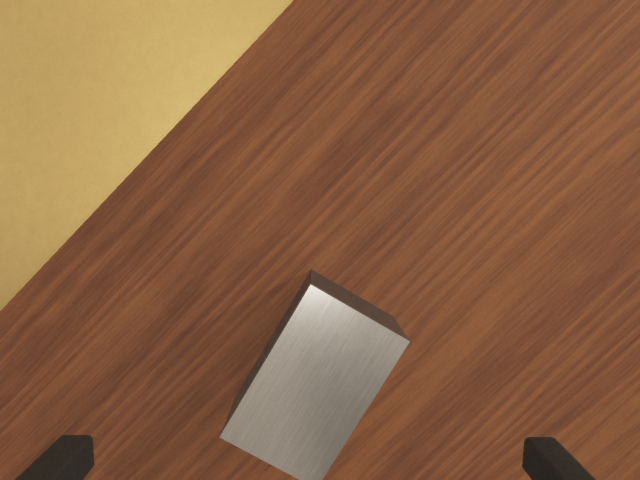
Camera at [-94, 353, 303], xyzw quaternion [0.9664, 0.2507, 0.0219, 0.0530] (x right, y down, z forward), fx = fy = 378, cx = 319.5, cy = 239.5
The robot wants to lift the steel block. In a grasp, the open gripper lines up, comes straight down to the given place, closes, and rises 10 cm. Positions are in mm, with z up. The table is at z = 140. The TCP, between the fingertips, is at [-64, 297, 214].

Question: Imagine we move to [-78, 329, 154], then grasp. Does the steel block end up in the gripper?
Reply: No

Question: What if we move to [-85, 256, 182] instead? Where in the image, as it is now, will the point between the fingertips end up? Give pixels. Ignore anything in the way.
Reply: [198, 457]

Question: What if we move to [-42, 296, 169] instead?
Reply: [360, 397]

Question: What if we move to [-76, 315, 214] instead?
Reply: [303, 370]
